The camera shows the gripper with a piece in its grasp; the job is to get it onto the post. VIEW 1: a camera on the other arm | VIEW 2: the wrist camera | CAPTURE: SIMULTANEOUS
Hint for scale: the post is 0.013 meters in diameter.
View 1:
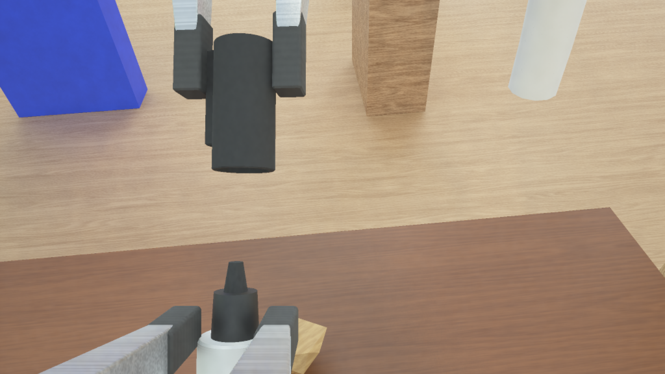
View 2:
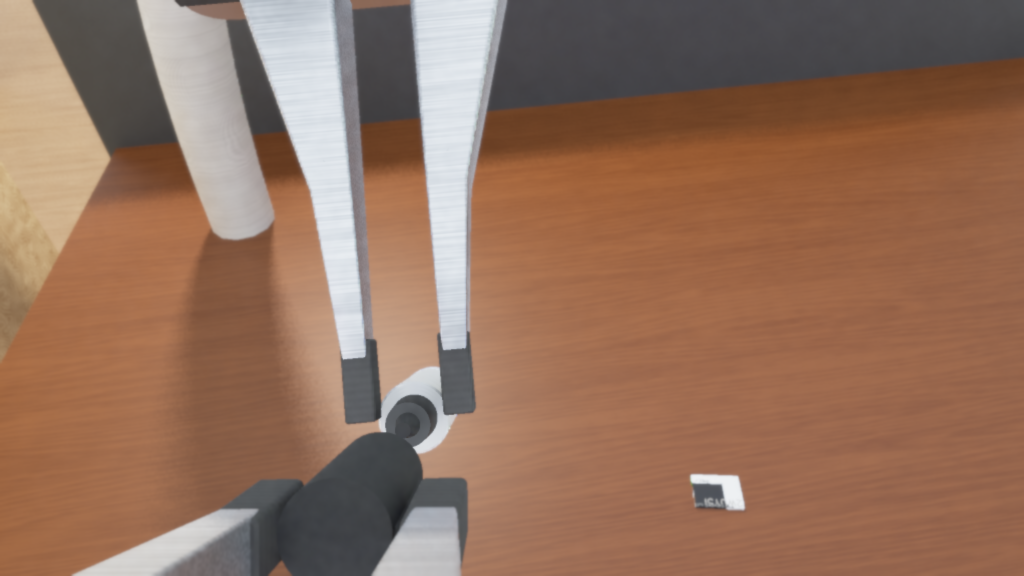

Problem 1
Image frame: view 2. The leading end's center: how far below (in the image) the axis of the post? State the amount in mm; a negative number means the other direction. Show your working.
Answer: Leading end at (380, 474), post at (402, 430)
Gap along the axis ≈ 25.5 mm
Pushed straight on, it lands at (400, 449)
Its miss has a component of 18.7 px toward the bottom of the picture
Scale that way ≈ 4.07 px/mm
Offset = 18.7 / 4.07 = 4.6 mm
So: 4.6
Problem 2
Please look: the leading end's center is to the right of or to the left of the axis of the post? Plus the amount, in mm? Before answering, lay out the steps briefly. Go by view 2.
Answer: Leading end at (380, 474), post at (402, 430)
Gap along the axis ≈ 25.5 mm
Pushed straight on, it lands at (400, 449)
Its miss has a component of 2.4 px left
Scale that way ≈ 4.05 px/mm
Offset = 2.4 / 4.05 = 0.6 mm
So: 0.6 mm left
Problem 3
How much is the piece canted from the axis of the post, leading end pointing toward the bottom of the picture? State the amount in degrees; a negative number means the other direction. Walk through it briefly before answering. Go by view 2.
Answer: Leading end at (380, 474)
30 mm back along its center line: (345, 521)
If it were straight, that would be at (345, 518)
The difference has a component of 3.3 px toward the bottom of the picture
At about 6.14 px/mm, that's 3.3 / 6.14 = 0.5 mm
Its rear end leans asin(0.5 / 30) = 1° that way, so its leading end points toward the top of the picture
So: -1
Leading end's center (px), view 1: (243, 170)
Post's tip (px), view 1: (236, 261)
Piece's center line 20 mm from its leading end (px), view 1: (244, 101)
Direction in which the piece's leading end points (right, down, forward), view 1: [0.00, 1.00, -0.06]
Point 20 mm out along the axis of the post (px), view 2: (388, 446)
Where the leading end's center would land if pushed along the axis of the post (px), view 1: (243, 260)
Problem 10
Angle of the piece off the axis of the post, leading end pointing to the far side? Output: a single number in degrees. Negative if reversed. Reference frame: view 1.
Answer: -1
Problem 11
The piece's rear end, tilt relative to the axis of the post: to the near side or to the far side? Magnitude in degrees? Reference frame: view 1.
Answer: 1° to the far side
